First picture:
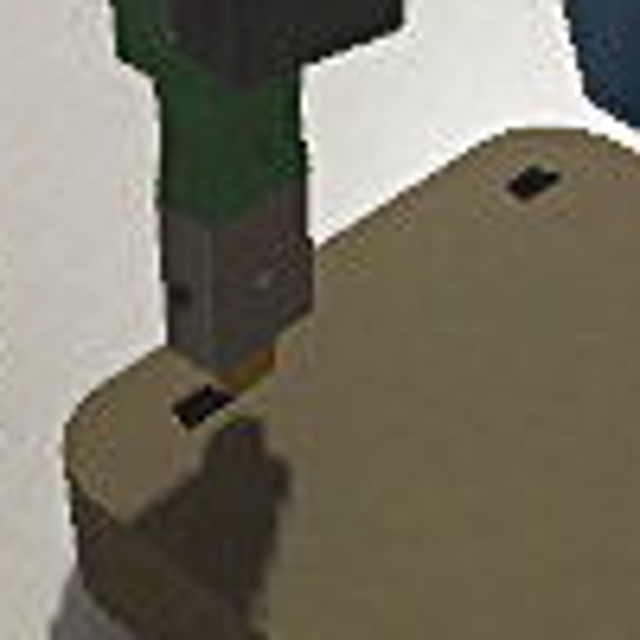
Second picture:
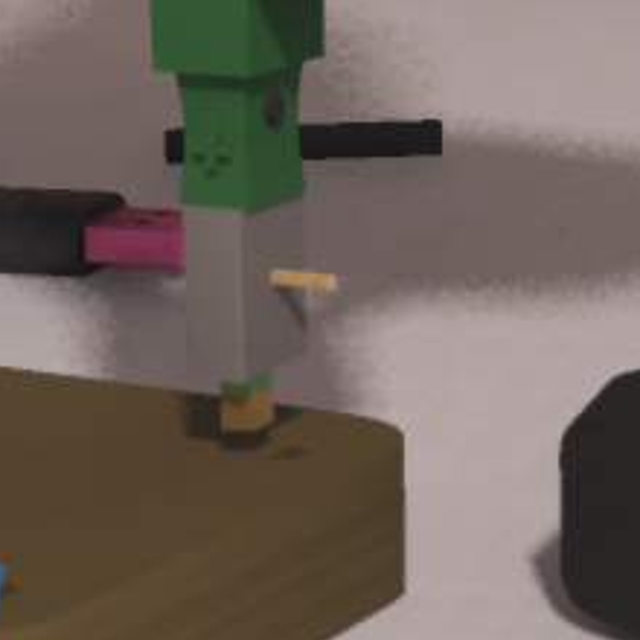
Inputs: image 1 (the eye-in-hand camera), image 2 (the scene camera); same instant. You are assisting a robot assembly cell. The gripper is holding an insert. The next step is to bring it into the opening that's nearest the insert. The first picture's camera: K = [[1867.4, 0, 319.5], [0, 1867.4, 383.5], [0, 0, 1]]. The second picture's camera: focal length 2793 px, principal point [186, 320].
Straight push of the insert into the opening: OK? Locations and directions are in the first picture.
No. Shift the insert 3.1 mm to the left. Then slide it straight in.
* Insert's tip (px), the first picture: [242, 378]
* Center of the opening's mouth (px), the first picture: [200, 404]
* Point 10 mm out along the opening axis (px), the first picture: [193, 297]
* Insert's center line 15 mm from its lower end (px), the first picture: [235, 207]
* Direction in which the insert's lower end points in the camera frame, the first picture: [0.01, 0.73, 0.68]
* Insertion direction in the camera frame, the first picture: [0.01, 0.73, 0.68]
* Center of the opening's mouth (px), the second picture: [289, 451]
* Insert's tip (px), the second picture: [249, 424]
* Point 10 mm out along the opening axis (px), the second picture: [286, 321]
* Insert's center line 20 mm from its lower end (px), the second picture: [242, 160]
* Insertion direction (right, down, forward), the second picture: [0.03, 0.97, 0.23]
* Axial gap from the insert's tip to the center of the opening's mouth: 2.4 mm
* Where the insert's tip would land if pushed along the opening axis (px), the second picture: [250, 455]
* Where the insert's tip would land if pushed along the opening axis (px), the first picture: [244, 402]
